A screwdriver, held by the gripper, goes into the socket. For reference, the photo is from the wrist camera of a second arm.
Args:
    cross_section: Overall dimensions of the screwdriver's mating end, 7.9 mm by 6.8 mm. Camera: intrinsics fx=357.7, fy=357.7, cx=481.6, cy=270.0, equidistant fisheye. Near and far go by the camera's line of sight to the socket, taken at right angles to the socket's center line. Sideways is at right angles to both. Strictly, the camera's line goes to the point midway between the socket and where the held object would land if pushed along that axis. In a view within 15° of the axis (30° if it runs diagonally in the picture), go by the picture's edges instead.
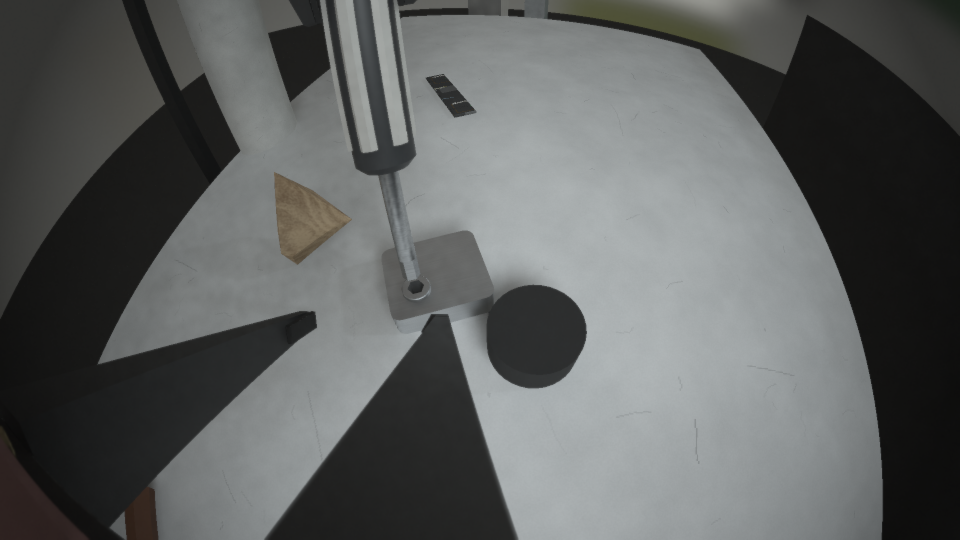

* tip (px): (411, 276)
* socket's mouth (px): (415, 286)
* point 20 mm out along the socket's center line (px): (407, 261)
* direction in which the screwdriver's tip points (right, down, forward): [0.09, 0.82, 0.57]
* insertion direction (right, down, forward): [0.02, 0.59, 0.81]
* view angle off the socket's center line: 35°
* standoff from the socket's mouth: 14.3 mm
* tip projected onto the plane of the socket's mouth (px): (417, 294)
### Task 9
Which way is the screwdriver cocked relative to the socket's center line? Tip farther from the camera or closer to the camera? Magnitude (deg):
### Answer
closer, 19°
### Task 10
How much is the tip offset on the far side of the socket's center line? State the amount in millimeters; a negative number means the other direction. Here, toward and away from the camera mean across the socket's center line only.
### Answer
-4.1
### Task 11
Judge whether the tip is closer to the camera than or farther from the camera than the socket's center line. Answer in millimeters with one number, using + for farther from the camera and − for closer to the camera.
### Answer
-4.1
